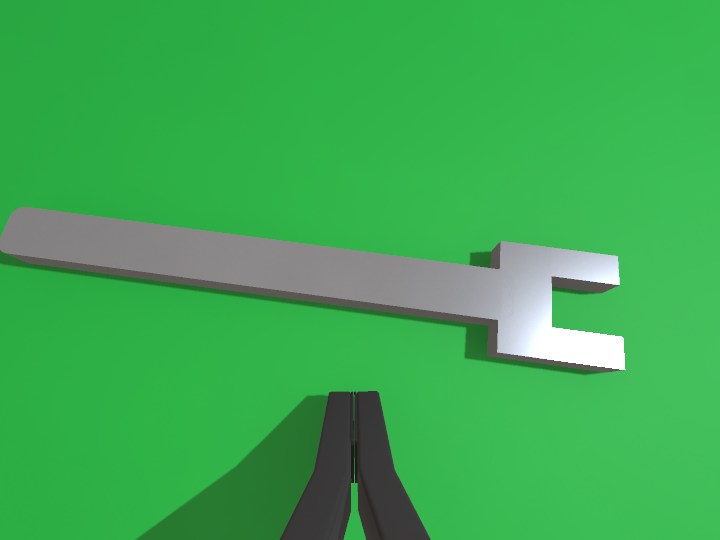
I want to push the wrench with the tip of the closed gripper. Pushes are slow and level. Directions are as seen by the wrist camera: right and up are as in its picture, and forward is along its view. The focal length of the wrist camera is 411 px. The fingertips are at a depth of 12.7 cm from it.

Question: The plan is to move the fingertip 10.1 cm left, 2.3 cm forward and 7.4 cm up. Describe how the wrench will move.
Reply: It slides, and turns clockwise by about 15° (seen from above).

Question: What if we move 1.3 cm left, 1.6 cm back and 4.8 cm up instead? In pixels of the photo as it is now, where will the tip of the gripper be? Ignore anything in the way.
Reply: (303, 254)

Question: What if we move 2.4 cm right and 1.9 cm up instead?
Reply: (430, 350)

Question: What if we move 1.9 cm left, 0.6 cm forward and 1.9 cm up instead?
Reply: (295, 345)

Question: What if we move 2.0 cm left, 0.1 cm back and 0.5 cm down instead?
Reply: (289, 428)
